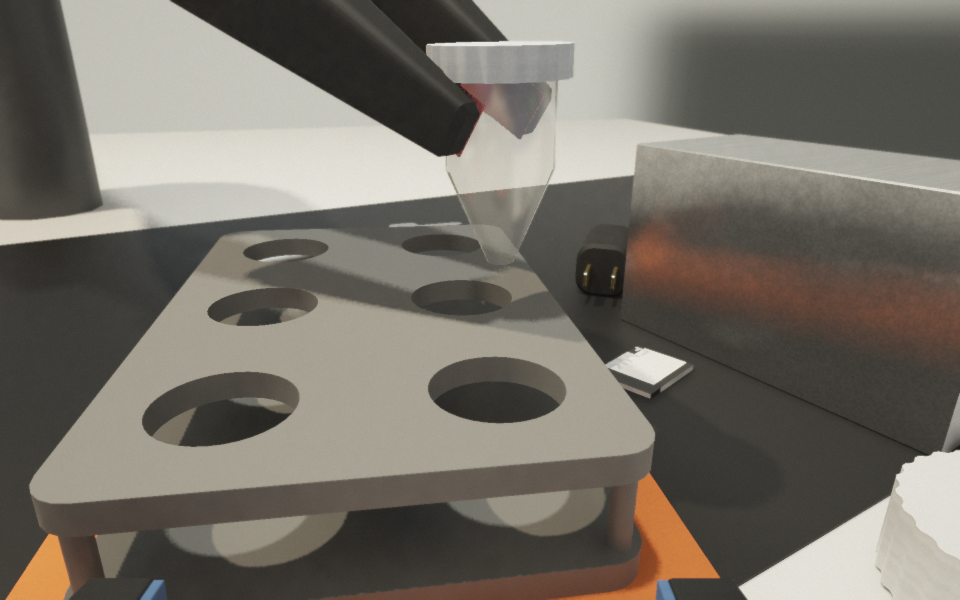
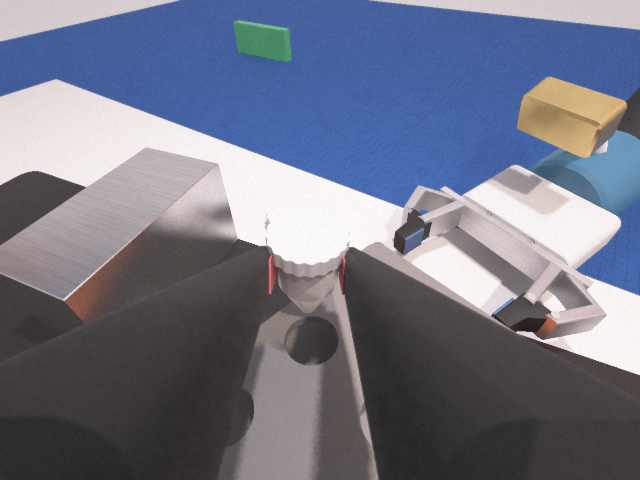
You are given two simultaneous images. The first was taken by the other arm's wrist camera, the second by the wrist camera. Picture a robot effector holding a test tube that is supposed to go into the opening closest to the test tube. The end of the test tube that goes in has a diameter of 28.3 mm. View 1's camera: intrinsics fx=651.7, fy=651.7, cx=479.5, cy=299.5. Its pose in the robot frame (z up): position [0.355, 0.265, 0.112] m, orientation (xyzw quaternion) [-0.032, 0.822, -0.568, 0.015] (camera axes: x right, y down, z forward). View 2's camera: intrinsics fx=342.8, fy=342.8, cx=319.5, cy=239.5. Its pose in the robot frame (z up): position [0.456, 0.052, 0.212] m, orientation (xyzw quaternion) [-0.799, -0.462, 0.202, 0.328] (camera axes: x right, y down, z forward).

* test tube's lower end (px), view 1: [500, 260]
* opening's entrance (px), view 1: [461, 296]
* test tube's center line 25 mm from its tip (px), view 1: [500, 169]
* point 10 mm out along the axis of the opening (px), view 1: [461, 263]
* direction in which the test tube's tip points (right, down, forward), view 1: [0.01, 0.92, 0.39]
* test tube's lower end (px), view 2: [307, 307]
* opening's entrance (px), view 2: [311, 339]
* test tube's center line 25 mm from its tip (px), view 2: [307, 278]
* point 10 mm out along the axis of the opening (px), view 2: [310, 329]
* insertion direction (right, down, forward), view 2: [0.02, 0.71, 0.70]
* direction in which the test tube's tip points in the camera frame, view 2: [-0.03, 0.71, 0.70]
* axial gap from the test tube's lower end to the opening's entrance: 12.4 mm
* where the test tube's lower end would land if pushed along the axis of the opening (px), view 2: [308, 320]
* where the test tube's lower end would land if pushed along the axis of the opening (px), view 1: [499, 303]

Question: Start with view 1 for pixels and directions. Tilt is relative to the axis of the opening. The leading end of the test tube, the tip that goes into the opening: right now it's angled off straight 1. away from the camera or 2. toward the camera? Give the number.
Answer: 1

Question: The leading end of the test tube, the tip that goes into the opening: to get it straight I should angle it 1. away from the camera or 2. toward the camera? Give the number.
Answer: 2

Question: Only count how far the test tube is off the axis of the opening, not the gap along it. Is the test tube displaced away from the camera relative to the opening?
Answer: No

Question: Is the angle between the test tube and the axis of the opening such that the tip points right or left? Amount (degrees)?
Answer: 1° right
